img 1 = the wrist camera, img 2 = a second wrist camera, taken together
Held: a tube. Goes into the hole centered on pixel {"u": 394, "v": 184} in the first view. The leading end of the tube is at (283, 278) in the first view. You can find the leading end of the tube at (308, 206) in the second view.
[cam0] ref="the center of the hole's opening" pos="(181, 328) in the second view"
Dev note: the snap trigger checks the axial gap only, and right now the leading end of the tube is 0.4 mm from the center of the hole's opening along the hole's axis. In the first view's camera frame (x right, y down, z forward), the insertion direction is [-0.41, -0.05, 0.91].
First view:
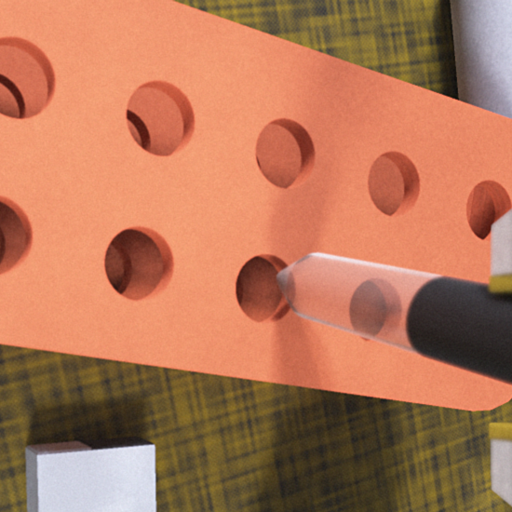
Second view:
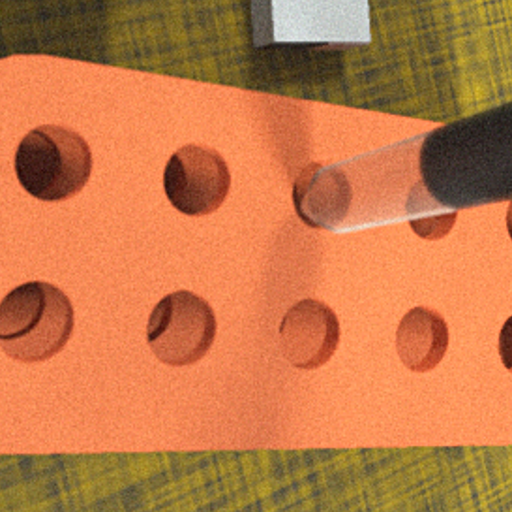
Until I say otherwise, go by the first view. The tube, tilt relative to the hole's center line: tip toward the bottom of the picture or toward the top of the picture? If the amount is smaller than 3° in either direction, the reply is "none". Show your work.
Tip at (283, 278)
30 mm back along its center line: (407, 309)
If it were straight, that would be at (407, 270)
The difference has a component of 39.0 px toward the bottom of the picture
At about 7.93 px/mm, that's 39.0 / 7.93 = 4.9 mm
Its tail end leans asin(4.9 / 30) = 9° that way, so its tip points toward the top of the picture
Final answer: Up

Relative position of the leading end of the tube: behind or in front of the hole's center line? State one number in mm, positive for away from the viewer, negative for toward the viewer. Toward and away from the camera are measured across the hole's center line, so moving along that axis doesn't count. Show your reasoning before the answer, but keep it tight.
The first view: tip at (283, 278), hole at (394, 184)
The second view: tip at (308, 206), hole at (181, 328)
Let g be the gap along the axis, d the offset away from the first view's camera, and s the offset downward in the first view
s ≈ 12.5 mm
In the first view it looks -19.1 mm out along the axis: 0.63 g + 0.77 d - 0.05 s = -19.1
In the second view it looks 10.7 mm out along the axis: 0.41 g - 0.72 d - 0.56 s = 10.7
Solving: g = 0.4 mm, d = -24.3 mm
Final answer: -24.3

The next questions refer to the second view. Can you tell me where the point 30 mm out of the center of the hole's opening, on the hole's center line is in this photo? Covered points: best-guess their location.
(281, 372)

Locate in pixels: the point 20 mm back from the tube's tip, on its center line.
(379, 187)

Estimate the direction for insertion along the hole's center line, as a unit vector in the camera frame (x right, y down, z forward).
[-0.40, 0.05, 0.91]

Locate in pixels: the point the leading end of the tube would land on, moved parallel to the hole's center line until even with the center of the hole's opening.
(306, 206)

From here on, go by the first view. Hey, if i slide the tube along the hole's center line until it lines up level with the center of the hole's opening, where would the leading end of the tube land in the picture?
(281, 278)

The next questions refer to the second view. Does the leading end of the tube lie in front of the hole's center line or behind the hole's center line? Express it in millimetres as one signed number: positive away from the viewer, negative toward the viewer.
16.5

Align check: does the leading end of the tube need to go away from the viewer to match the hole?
No

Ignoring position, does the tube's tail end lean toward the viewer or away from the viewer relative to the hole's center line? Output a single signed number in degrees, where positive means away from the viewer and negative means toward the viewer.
-4

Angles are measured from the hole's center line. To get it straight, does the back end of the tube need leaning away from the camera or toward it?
Away from the camera

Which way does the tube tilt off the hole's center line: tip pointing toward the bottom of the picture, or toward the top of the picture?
Down

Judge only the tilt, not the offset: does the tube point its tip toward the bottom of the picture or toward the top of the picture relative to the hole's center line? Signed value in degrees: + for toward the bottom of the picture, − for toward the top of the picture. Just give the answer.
9
